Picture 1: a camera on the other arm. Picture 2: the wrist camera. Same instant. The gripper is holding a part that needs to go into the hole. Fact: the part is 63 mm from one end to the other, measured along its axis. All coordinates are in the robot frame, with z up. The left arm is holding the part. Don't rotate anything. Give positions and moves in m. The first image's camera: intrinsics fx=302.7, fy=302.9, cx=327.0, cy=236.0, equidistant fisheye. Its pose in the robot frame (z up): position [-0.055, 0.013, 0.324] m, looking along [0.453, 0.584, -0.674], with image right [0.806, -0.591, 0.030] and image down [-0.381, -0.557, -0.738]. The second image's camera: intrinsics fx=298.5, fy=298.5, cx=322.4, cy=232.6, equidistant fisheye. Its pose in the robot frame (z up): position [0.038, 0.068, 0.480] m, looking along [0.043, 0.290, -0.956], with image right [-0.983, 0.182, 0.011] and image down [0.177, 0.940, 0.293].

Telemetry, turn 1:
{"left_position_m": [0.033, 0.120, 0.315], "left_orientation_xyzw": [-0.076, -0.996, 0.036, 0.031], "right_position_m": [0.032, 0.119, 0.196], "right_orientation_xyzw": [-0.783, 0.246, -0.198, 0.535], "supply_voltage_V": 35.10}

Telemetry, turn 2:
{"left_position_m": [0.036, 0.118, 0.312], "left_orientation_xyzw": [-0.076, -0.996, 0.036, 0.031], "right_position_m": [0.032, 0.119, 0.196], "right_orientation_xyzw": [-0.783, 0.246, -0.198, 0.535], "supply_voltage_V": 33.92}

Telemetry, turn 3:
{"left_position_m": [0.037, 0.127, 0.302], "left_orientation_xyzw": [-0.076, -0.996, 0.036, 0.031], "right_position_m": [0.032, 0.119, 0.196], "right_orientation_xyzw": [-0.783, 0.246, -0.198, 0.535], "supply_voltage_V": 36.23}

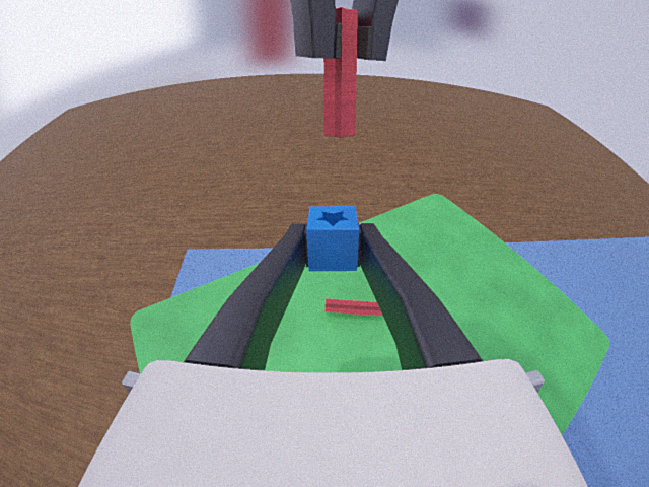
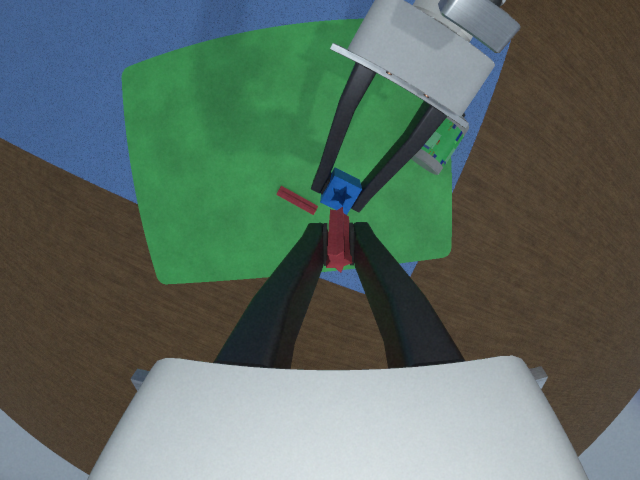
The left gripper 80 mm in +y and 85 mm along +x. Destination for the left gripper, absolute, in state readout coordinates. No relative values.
[0.122, 0.207, 0.302]
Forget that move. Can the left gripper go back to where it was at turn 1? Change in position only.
[-0.004, -0.007, 0.013]
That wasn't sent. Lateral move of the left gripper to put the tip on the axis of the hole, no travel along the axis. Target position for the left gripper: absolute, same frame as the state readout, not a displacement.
[0.035, 0.130, 0.302]
